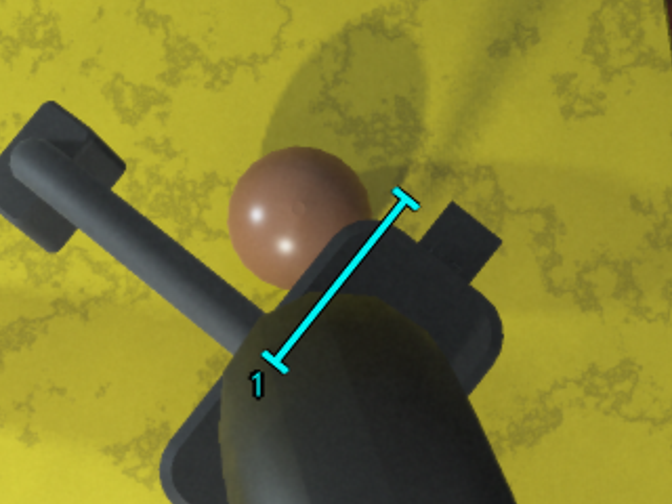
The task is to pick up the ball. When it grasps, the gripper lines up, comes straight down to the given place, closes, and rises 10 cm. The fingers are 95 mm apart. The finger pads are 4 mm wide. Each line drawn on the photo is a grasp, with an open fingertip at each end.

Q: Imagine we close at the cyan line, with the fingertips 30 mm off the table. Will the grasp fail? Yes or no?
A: Yes
